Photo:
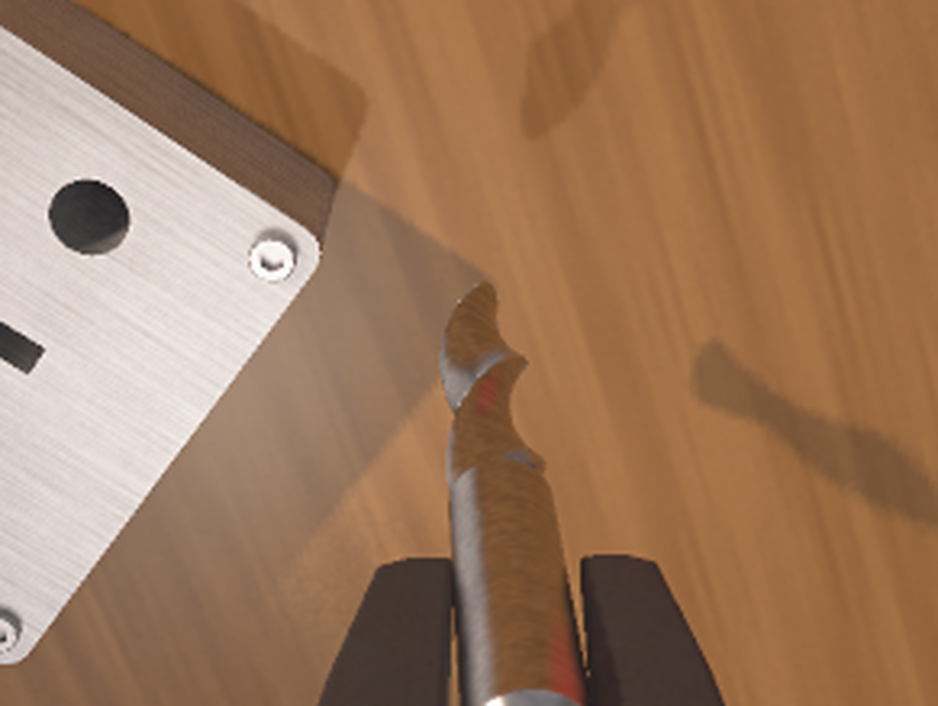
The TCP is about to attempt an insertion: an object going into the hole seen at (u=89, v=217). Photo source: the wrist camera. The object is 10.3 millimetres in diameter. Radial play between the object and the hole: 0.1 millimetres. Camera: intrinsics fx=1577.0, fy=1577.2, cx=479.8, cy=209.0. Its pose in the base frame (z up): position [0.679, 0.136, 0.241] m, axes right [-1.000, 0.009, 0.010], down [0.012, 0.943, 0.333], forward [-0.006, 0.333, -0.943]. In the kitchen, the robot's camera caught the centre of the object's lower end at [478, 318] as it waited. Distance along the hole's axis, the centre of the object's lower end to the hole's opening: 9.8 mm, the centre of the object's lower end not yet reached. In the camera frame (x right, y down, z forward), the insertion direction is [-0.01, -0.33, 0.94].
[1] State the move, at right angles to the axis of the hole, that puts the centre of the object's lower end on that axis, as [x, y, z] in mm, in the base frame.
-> [49.9, -10.6, 0.0]
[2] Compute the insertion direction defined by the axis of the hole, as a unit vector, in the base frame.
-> [0.00, 0.00, -1.00]
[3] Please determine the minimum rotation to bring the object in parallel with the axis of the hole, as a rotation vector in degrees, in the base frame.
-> [-1, 2, 0]
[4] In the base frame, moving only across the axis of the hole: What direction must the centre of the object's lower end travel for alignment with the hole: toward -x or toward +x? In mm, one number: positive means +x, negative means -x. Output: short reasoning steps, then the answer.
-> Move to the right ≈ -50.7 mm, along [-0.95, 0.31, 0.00]
Move further from the camera ≈ 5.6 mm, along [0.31, 0.95, 0.00]
x: -50.7 × -0.95 + 5.6 × 0.31 = 49.9 mm
Final answer: 49.9
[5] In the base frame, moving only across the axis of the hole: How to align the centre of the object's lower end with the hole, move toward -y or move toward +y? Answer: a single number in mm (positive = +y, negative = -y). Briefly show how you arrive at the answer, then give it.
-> Move to the right ≈ -50.7 mm, along [-0.95, 0.31, 0.00]
Move further from the camera ≈ 5.6 mm, along [0.31, 0.95, 0.00]
y: -50.7 × 0.31 + 5.6 × 0.95 = -10.4 mm
Final answer: -10.4
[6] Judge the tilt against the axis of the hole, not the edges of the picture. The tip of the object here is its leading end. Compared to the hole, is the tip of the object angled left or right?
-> Left.
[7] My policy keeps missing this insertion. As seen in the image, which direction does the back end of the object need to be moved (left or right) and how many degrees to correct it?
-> Left, 2 degrees
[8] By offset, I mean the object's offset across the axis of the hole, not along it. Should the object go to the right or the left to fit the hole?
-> It should go to the left.
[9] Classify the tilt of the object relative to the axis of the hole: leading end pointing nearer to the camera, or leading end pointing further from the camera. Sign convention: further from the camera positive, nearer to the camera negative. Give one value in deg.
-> 2
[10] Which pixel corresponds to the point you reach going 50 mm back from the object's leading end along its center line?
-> [502, 514]
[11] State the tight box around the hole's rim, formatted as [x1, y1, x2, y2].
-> [48, 179, 129, 255]
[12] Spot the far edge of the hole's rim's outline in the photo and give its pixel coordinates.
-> [80, 253]
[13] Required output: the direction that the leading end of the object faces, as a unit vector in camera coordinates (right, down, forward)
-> [-0.05, -0.31, 0.95]
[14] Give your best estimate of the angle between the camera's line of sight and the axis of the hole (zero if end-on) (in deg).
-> 24°
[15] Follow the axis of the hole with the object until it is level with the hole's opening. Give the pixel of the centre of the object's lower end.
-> [477, 289]
